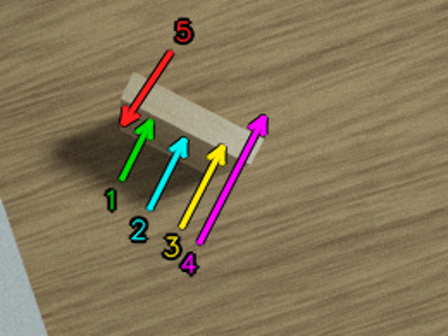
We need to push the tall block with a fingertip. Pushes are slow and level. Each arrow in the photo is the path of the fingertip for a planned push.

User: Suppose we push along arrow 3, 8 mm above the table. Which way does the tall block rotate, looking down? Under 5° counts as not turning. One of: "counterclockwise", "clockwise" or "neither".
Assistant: counterclockwise
